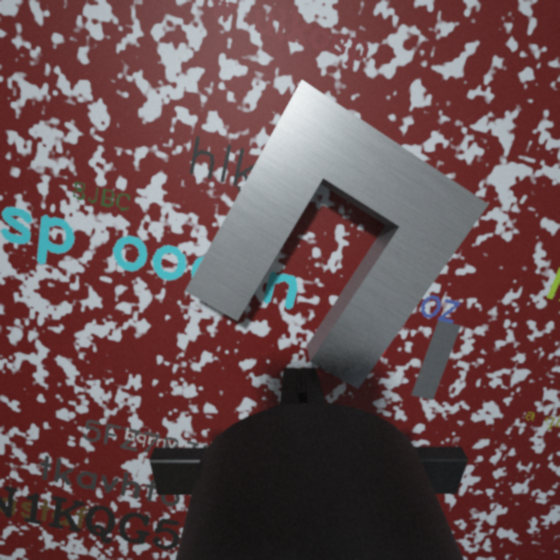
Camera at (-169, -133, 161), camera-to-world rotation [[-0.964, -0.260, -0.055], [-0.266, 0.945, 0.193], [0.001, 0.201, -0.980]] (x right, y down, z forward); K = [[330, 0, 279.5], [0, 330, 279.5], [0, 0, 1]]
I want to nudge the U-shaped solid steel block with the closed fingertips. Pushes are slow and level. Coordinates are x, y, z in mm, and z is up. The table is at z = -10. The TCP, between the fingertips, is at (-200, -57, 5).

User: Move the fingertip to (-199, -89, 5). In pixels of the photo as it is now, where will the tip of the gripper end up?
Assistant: (314, 317)

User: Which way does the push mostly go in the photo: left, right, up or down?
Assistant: up

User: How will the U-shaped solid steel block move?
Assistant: It slides along with almost no turn.

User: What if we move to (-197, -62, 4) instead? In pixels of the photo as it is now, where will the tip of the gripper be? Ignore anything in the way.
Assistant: (295, 363)

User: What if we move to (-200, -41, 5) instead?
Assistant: (291, 402)

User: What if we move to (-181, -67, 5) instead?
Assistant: (267, 347)

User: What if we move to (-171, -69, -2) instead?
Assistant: (252, 334)

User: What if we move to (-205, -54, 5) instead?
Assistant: (306, 382)

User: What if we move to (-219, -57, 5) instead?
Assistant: (334, 384)
